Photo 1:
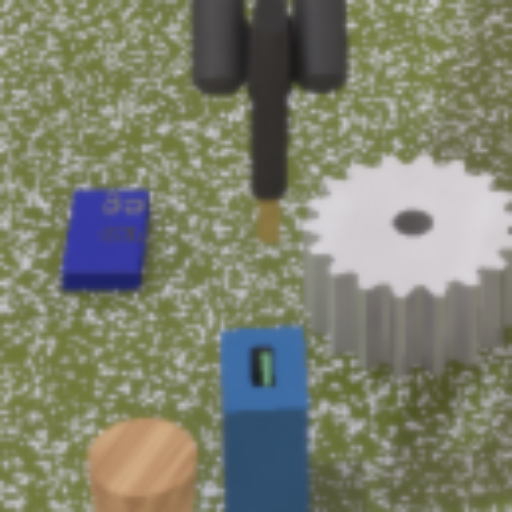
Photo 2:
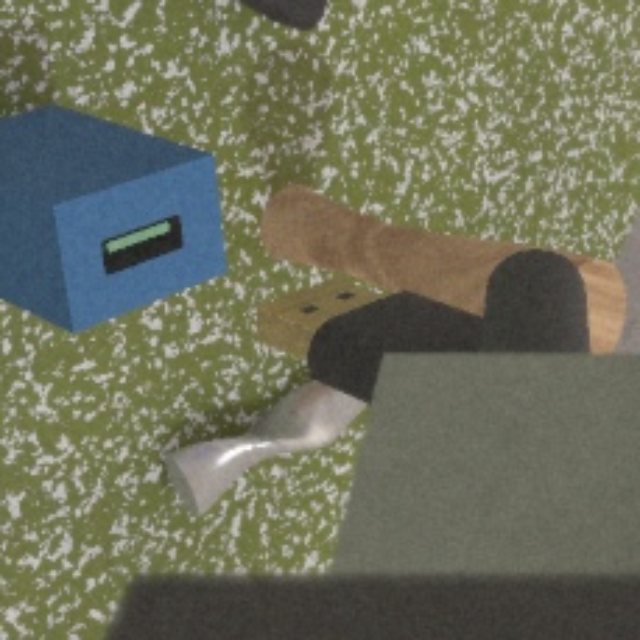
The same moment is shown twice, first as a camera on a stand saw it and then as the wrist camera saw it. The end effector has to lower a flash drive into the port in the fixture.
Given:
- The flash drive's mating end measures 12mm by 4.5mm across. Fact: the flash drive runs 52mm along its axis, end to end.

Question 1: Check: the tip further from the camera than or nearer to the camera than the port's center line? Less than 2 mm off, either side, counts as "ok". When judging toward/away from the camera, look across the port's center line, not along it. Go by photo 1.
further
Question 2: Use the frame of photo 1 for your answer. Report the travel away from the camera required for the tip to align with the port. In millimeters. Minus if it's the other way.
-3.0
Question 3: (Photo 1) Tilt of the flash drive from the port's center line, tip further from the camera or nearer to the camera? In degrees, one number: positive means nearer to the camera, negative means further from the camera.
2
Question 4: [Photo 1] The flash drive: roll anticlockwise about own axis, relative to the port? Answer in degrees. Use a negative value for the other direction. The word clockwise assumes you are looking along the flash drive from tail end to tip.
-2
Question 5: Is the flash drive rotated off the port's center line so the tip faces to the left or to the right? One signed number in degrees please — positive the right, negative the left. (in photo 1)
-1
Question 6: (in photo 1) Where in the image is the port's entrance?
[262, 366]
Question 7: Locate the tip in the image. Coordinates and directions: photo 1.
[267, 225]
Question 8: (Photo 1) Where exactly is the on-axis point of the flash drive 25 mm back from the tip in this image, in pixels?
[269, 125]
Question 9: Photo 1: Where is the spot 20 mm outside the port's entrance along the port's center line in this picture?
[261, 292]
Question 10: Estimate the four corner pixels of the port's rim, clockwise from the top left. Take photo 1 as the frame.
[249, 347], [273, 345], [275, 386], [251, 388]
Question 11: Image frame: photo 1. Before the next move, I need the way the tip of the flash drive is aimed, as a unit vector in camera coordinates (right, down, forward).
[-0.03, 0.92, 0.39]
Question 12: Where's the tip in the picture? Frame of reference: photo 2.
[297, 308]
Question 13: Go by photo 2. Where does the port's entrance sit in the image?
[143, 244]
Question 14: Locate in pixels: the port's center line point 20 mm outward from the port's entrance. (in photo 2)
[237, 281]
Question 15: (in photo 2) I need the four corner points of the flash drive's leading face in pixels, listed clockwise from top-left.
[254, 305], [336, 276], [338, 311], [257, 342]
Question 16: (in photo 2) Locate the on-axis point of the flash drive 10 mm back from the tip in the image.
[353, 330]
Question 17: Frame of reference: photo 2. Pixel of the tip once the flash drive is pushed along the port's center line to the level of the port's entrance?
[122, 239]
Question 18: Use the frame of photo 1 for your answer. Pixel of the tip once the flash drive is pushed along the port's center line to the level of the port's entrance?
[269, 356]
